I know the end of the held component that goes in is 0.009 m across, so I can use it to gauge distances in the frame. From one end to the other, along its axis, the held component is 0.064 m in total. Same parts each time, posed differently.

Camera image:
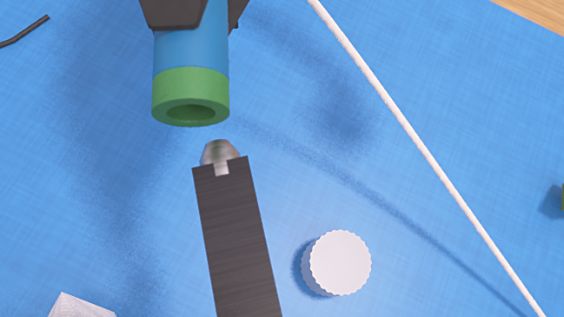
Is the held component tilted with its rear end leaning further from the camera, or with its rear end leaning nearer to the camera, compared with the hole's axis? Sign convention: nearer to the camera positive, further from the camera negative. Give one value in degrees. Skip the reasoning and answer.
3
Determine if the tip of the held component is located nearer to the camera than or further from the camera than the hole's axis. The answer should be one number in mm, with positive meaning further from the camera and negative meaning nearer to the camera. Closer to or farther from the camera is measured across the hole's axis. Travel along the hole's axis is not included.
12
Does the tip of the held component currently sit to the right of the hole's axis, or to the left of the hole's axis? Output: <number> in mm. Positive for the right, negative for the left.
5
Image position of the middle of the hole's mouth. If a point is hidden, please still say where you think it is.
(191, 113)
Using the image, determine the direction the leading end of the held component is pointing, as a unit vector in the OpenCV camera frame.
[-0.25, -0.89, 0.40]

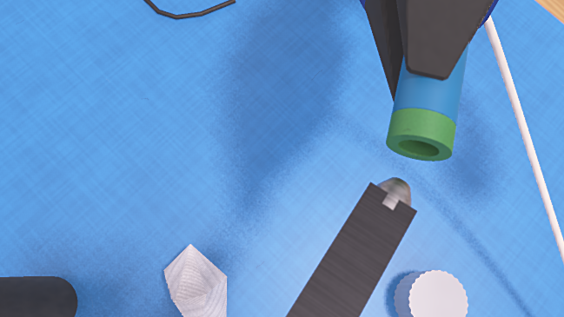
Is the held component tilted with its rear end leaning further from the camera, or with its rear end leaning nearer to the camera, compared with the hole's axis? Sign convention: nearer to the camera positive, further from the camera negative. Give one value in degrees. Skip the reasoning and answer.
14
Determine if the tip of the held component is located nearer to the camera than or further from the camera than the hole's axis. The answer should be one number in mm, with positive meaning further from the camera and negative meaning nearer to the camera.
2
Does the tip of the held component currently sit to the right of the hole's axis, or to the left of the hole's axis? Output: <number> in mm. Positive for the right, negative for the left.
-3
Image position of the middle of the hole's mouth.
(418, 148)
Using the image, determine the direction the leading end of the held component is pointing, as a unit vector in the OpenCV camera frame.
[0.53, -0.67, 0.52]

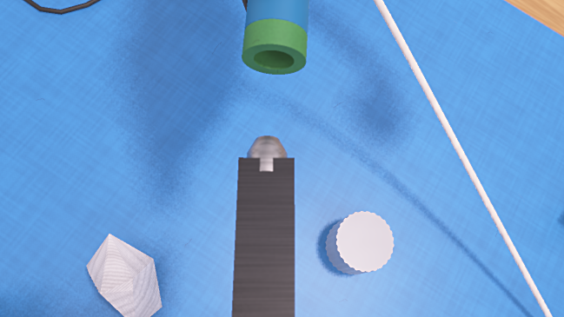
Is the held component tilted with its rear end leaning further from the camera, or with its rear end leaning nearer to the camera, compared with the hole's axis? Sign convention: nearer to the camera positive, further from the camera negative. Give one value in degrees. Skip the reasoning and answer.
2
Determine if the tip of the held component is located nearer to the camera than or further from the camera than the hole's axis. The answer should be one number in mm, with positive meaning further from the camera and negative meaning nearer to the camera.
0
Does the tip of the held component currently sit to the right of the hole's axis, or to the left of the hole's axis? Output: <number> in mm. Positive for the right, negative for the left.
0
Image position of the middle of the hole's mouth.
(273, 60)
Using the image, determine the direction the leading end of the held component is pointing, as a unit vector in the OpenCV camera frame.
[-0.02, -0.90, 0.43]

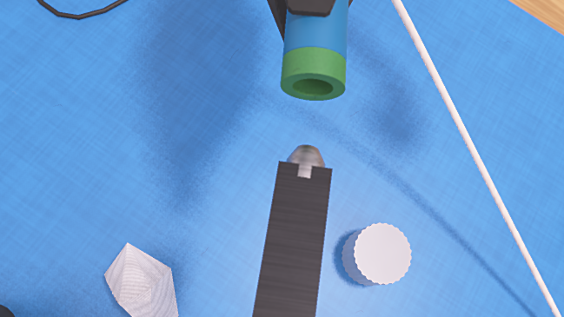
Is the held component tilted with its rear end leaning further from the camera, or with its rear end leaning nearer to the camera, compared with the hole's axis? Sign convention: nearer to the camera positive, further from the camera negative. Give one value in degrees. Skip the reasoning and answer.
7
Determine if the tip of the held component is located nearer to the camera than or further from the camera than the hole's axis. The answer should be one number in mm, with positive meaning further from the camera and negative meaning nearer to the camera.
3
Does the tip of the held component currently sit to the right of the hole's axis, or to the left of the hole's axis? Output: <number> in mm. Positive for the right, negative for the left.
0
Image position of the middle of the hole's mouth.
(312, 87)
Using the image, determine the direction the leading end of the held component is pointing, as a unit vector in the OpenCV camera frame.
[0.13, -0.85, 0.51]

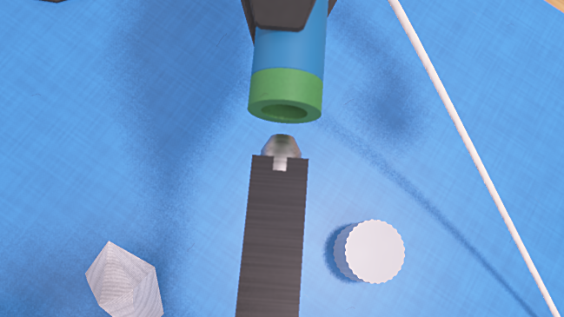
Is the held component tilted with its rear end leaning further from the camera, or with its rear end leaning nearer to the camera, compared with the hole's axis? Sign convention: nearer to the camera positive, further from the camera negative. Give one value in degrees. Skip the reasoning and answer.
4
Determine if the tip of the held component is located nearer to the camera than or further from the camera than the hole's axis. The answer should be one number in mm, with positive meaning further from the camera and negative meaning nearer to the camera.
9
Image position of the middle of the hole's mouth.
(284, 112)
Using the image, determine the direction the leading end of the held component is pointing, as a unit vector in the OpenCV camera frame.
[0.06, -0.92, 0.40]

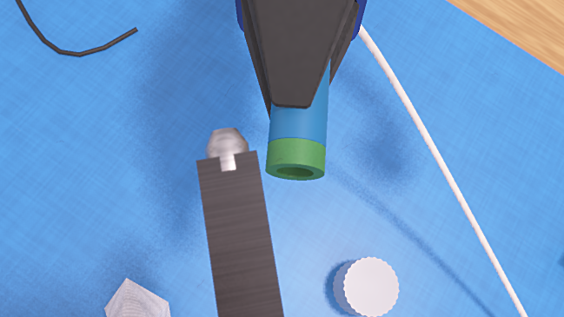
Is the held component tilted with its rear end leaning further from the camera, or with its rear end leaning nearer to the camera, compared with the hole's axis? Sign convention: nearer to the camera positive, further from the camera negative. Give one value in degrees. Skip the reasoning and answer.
-10
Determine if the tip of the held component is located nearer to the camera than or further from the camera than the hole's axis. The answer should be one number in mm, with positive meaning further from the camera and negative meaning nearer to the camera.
-30
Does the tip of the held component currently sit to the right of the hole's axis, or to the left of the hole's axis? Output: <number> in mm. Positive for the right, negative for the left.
-17
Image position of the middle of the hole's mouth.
(294, 172)
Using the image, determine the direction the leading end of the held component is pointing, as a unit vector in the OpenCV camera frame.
[-0.18, -0.96, 0.21]

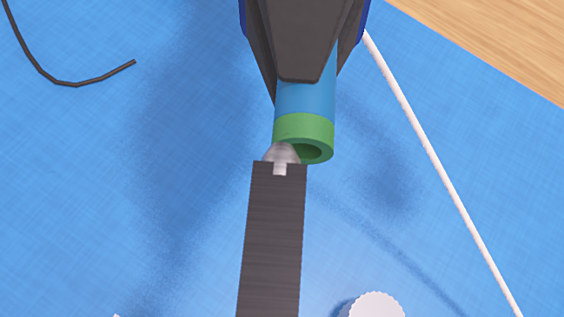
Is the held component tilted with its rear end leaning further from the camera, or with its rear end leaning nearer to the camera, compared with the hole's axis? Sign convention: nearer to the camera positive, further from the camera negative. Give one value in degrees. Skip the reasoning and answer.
0
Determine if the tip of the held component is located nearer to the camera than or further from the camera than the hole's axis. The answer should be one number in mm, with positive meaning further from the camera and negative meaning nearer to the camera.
-7
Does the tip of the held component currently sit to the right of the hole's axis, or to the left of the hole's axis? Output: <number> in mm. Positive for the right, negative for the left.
-5
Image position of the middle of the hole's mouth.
(302, 151)
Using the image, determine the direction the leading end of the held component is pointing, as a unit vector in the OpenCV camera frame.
[0.05, -0.86, 0.51]
